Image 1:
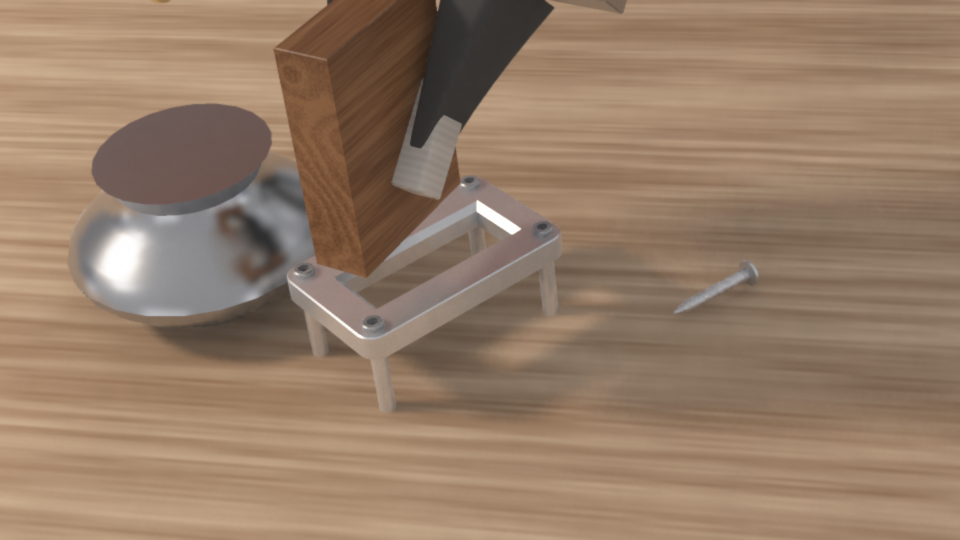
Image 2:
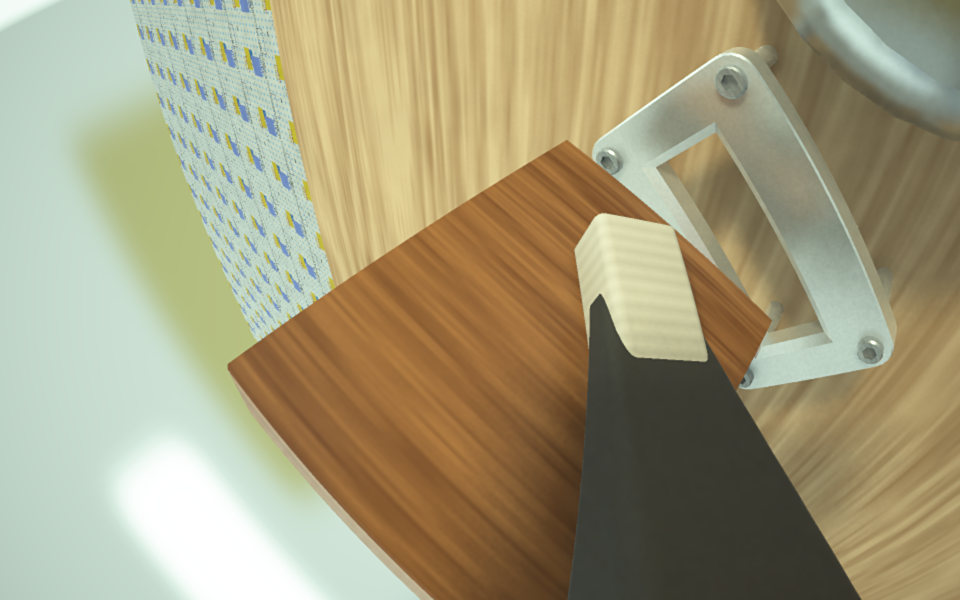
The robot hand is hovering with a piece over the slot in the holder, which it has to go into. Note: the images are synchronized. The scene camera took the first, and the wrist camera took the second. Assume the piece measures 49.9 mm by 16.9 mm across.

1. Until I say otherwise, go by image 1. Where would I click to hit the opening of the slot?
(428, 253)
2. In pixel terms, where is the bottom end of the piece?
(390, 223)
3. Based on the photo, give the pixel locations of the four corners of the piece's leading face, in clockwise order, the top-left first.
(317, 264), (412, 171), (460, 184), (366, 279)
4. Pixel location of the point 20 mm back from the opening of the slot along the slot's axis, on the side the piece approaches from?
(419, 198)
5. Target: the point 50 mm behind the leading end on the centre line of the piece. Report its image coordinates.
(365, 73)
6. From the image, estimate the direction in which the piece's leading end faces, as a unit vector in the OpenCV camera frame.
[0.10, 0.79, 0.60]
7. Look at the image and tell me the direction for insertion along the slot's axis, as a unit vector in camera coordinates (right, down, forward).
[0.10, 0.79, 0.60]
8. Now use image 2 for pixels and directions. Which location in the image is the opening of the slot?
(741, 253)
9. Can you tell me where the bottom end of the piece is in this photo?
(650, 252)
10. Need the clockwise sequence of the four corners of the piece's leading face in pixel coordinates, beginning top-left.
(568, 139), (772, 319), (719, 360), (539, 198)
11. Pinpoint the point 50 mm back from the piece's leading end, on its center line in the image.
(472, 434)
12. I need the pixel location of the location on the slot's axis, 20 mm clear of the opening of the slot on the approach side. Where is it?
(709, 303)
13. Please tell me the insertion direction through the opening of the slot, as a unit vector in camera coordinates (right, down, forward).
[0.66, -0.54, 0.52]
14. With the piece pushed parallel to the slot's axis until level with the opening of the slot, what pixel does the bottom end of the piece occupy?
(691, 206)
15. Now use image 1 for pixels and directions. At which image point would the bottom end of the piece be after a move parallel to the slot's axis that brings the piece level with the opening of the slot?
(400, 281)
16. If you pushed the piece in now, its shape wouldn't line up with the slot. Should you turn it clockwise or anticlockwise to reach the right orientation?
Turn it clockwise.
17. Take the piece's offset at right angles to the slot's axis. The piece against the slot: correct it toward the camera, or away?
away
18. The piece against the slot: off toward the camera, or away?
toward the camera
